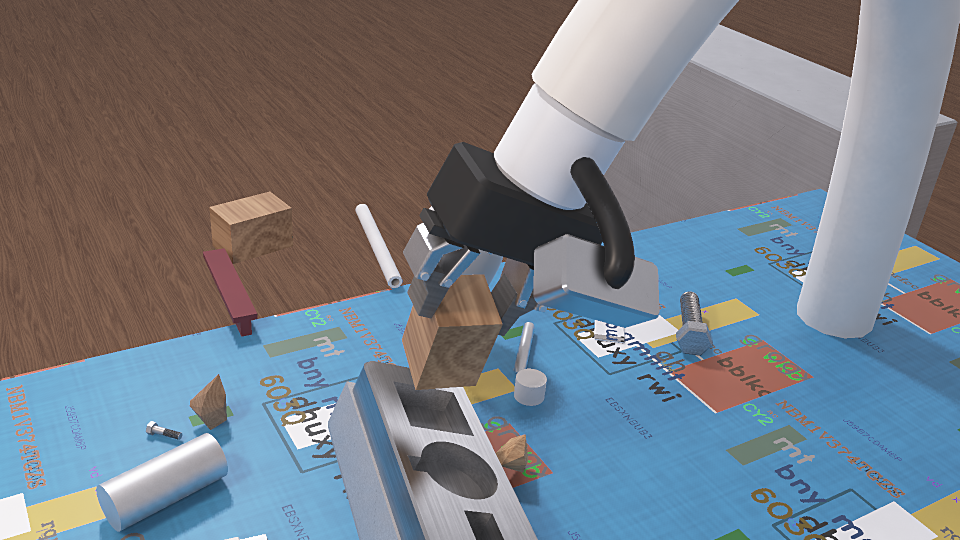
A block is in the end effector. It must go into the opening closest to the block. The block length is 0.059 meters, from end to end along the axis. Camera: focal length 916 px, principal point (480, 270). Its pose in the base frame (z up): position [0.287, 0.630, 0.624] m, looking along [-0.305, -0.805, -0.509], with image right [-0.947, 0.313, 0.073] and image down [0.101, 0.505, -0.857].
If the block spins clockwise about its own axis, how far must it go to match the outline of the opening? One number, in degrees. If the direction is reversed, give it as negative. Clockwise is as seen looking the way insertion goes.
+4
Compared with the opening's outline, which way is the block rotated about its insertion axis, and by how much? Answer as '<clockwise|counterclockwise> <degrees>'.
counterclockwise 4
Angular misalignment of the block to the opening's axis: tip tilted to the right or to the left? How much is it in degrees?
4° right
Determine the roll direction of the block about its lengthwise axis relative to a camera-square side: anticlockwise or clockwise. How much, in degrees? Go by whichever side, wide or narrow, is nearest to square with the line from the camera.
31° anticlockwise
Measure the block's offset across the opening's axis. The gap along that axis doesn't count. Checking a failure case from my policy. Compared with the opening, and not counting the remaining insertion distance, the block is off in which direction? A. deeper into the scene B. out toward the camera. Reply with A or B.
B
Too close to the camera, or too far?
Too close.
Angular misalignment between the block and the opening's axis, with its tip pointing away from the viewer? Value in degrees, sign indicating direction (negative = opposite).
+22
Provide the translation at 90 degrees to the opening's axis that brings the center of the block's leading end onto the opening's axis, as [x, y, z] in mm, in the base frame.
[-9.8, 2.1, -3.9]
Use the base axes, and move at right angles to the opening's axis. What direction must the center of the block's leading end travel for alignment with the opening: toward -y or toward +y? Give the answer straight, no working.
+y
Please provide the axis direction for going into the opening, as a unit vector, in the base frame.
[0.37, 0.00, -0.93]
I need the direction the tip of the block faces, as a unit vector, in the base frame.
[0.11, -0.29, -0.95]
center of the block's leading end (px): (438, 362)
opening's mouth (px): (433, 408)
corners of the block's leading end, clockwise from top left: (401, 339), (459, 337), (475, 386), (415, 390)
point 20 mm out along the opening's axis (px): (446, 383)
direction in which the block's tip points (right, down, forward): [-0.26, 0.68, 0.68]
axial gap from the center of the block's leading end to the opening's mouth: 32.5 mm
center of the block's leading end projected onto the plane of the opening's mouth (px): (417, 403)
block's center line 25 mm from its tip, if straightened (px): (454, 329)
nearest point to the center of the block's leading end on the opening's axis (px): (454, 367)
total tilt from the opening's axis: 22°
